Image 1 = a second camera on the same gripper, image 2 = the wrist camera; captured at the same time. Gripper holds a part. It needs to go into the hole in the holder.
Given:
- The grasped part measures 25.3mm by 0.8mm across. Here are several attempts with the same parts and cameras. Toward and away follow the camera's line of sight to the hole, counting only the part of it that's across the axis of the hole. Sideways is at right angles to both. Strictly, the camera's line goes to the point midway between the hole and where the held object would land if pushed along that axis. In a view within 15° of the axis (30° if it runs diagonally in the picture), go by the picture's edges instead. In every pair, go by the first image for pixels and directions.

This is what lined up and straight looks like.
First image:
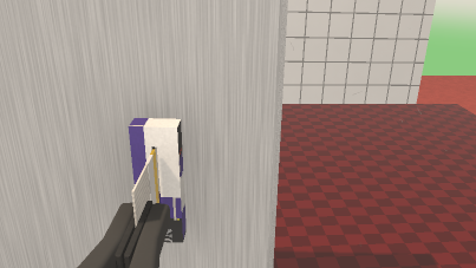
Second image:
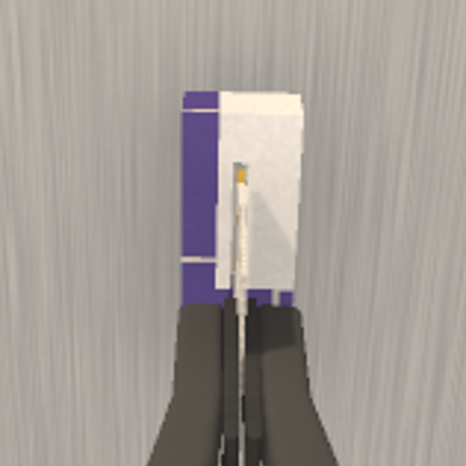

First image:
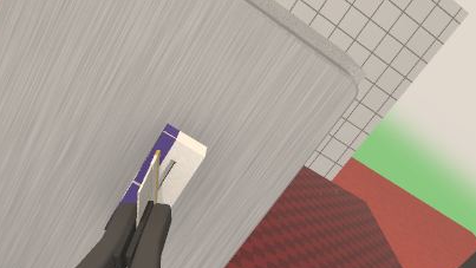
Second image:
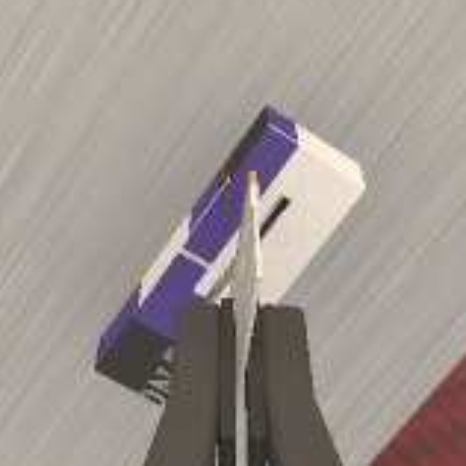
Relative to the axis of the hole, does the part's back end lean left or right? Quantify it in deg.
0 degrees
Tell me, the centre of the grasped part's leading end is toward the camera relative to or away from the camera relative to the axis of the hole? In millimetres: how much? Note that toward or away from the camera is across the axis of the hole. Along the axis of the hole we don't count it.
2.3 mm toward
